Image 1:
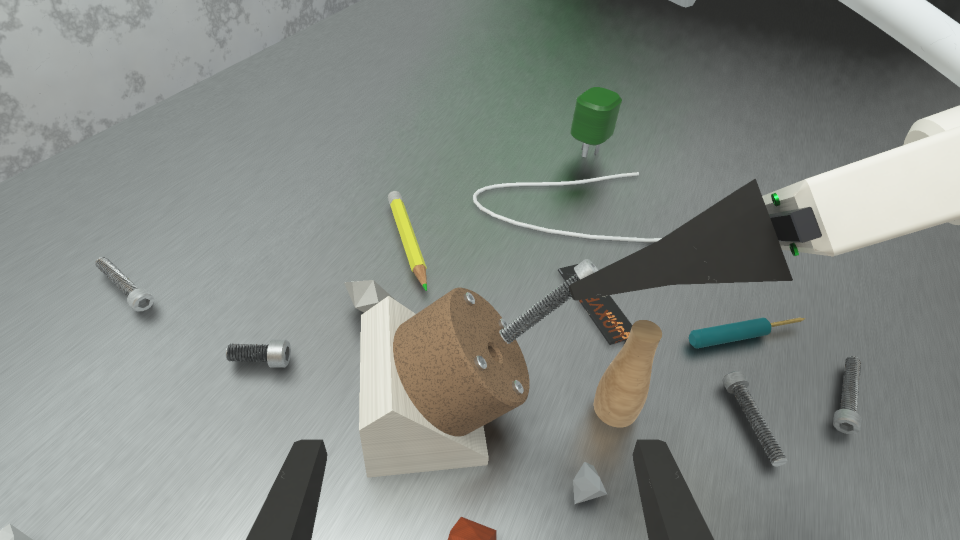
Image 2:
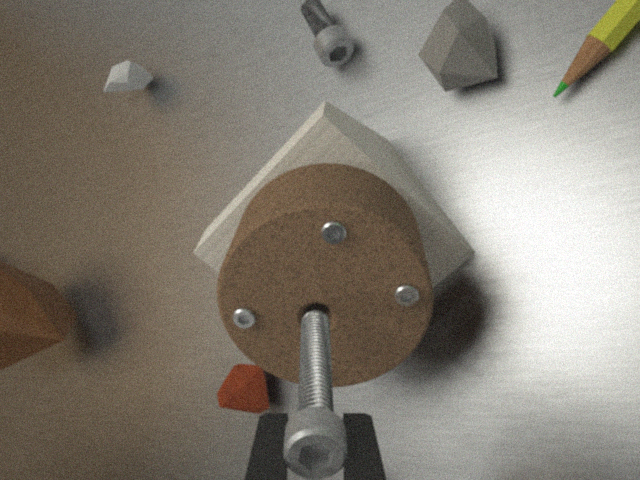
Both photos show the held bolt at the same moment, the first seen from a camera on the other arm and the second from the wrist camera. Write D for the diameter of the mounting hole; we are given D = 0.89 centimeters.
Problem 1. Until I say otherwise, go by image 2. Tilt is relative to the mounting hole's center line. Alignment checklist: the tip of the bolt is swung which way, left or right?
left

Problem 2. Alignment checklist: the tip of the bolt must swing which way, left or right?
right

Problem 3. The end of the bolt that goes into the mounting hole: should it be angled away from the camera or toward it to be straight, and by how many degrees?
Toward the camera, 5°

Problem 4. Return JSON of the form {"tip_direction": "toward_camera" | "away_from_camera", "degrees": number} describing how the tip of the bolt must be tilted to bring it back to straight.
{"tip_direction": "toward_camera", "degrees": 5}

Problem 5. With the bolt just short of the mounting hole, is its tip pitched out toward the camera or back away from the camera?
Back away from the camera

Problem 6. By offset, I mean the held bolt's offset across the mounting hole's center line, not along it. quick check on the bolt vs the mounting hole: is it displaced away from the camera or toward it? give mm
toward the camera, 4.1 mm
